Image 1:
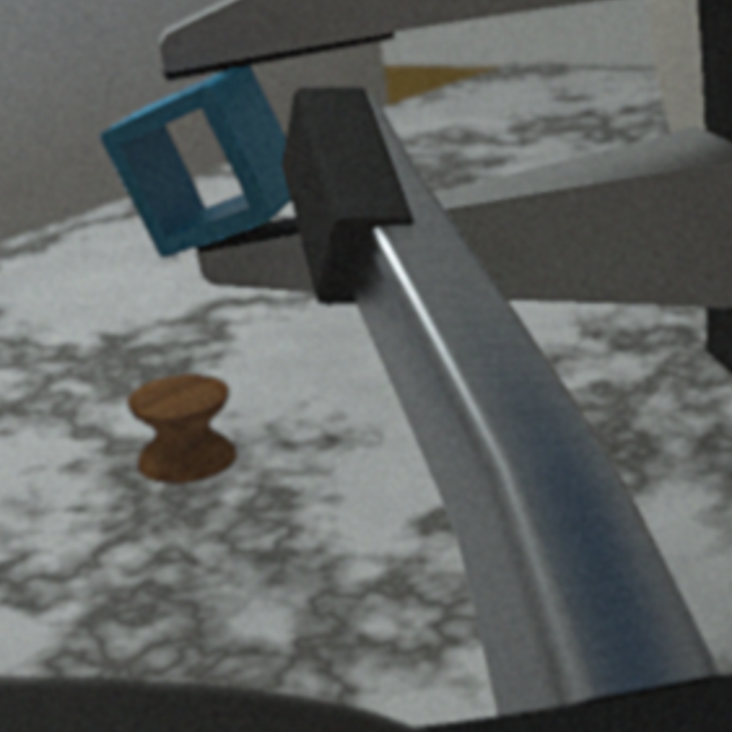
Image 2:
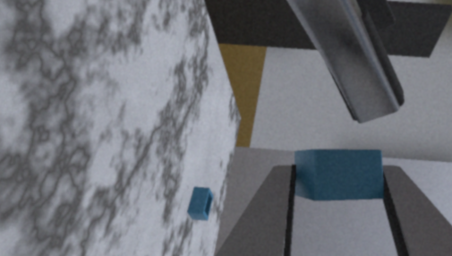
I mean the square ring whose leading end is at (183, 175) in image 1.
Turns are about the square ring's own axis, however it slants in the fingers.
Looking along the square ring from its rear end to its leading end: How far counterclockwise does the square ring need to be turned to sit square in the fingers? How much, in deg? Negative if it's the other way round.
19
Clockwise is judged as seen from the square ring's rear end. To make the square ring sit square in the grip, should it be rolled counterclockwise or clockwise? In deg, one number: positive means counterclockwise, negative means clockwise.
19
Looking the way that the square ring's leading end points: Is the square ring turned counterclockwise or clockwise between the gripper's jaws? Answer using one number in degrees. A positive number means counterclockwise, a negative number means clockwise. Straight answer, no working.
-19
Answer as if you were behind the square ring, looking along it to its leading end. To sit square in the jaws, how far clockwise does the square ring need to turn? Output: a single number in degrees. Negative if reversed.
-19
